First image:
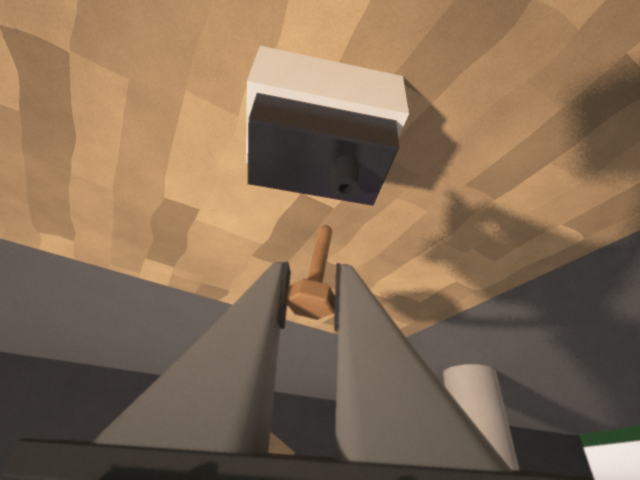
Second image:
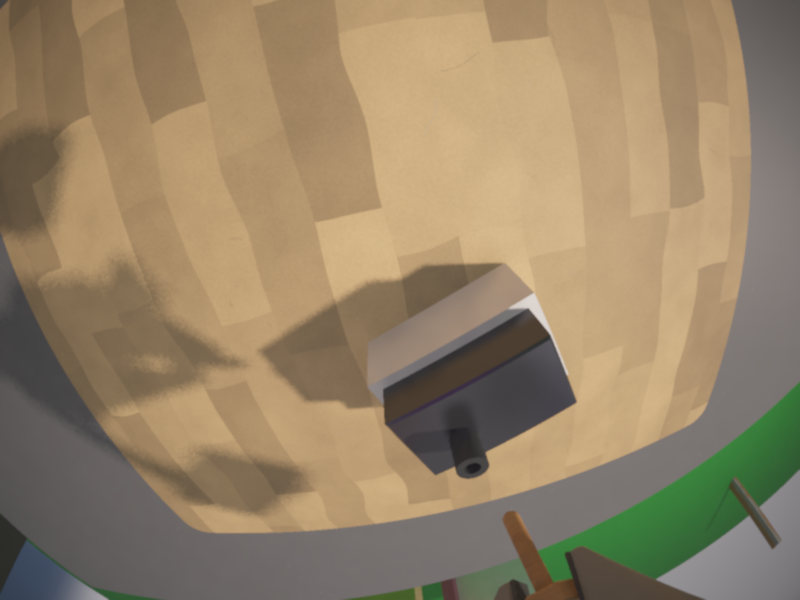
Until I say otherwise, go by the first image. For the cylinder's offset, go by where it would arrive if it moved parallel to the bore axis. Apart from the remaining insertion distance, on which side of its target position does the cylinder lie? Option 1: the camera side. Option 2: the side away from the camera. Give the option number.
1
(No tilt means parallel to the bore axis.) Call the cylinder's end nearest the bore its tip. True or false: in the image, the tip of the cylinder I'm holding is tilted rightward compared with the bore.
True
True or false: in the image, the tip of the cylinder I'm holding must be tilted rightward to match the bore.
False
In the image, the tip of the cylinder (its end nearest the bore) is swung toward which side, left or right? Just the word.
right
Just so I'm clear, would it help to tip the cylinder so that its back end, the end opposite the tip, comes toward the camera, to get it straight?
No
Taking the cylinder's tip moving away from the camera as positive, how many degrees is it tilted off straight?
2°
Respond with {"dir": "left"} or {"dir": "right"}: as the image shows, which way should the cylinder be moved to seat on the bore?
{"dir": "right"}
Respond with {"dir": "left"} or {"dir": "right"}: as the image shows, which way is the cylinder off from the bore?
{"dir": "left"}
